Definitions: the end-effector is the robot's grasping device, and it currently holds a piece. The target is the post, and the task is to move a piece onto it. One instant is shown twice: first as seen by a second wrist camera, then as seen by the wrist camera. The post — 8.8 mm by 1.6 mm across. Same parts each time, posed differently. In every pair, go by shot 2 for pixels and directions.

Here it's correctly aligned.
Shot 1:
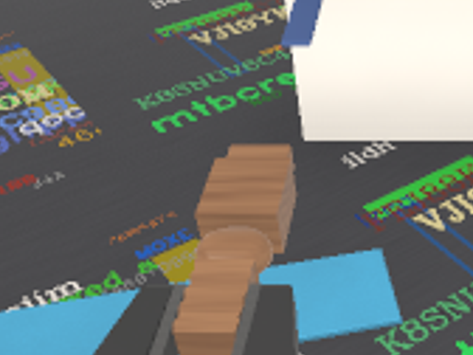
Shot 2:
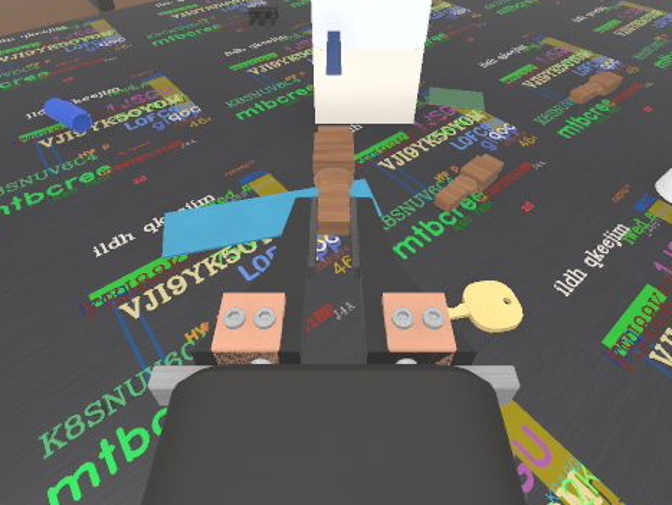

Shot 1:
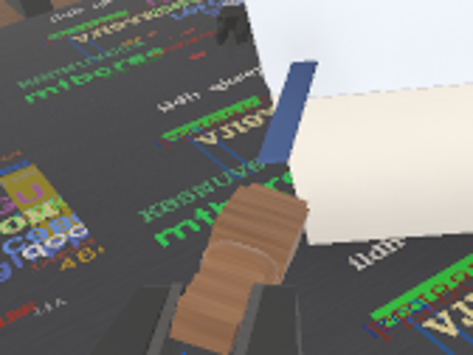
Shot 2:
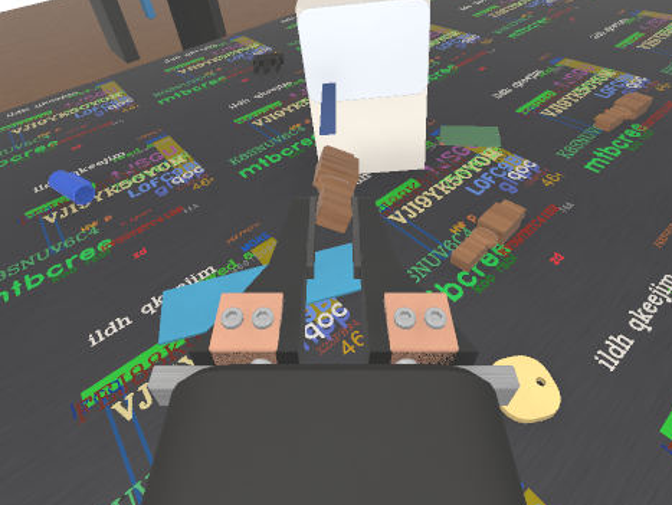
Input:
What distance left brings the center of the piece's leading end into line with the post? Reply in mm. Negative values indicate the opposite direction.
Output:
5.3
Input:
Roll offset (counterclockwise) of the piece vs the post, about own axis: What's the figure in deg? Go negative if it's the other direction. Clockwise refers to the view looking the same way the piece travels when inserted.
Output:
-26
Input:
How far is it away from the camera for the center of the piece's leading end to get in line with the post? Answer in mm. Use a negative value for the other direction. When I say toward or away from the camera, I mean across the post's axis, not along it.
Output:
2.4
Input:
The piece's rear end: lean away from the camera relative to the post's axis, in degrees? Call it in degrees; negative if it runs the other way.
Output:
-13
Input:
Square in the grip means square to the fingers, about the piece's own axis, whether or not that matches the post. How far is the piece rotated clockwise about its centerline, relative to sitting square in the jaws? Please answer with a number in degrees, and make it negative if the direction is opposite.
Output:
20
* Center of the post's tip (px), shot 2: (327, 133)
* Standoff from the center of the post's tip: 23.5 mm

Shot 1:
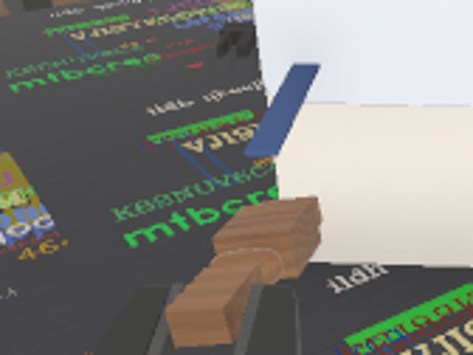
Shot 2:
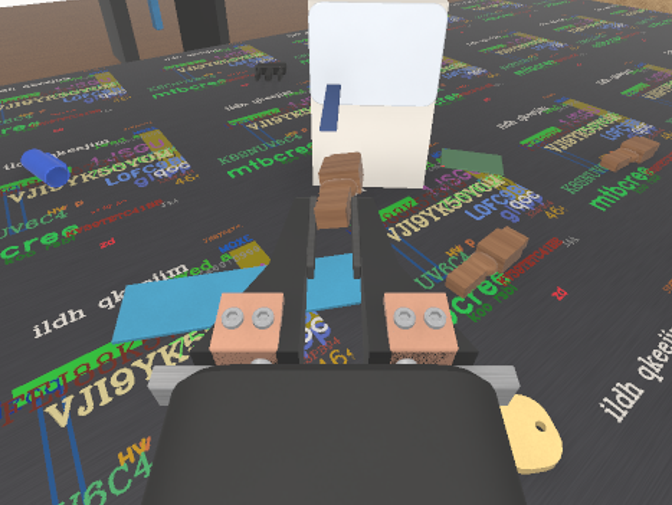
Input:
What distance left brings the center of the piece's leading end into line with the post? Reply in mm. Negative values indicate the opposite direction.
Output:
9.8
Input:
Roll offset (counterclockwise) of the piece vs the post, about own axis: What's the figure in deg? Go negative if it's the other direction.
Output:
9
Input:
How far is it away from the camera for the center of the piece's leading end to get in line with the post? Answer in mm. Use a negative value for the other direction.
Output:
-9.8
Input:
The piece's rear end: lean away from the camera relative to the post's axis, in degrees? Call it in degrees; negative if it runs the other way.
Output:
-10
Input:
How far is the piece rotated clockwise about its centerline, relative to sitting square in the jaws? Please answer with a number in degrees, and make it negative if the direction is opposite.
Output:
-8
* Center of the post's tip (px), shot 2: (328, 130)
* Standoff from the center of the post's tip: 10.3 mm

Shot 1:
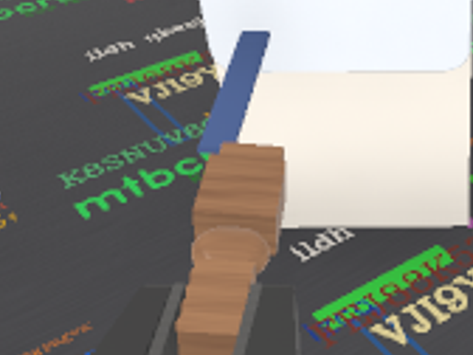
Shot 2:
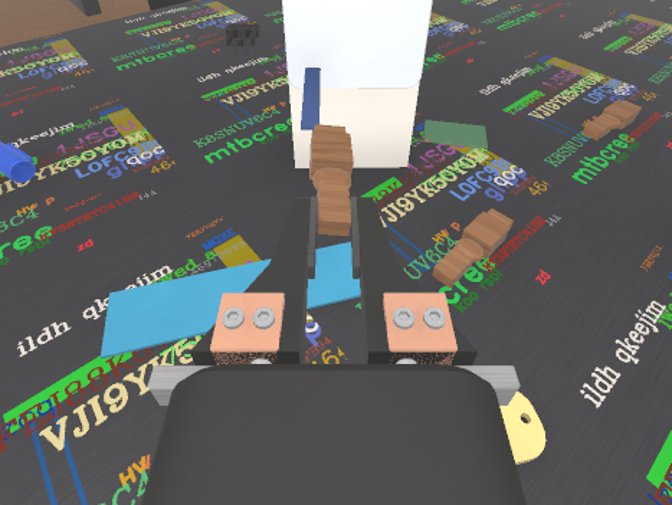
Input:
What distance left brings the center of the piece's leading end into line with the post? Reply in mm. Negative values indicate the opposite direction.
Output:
8.9
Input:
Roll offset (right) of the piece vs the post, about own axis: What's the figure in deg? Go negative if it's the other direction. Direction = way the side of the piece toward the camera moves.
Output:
8
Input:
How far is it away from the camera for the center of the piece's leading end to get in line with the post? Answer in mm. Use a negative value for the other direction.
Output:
-0.7
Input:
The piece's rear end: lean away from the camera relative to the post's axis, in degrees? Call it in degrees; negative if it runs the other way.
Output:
0
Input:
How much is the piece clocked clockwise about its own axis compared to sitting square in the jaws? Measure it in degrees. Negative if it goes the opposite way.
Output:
8
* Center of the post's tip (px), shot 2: (309, 128)
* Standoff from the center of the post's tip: 0.5 mm
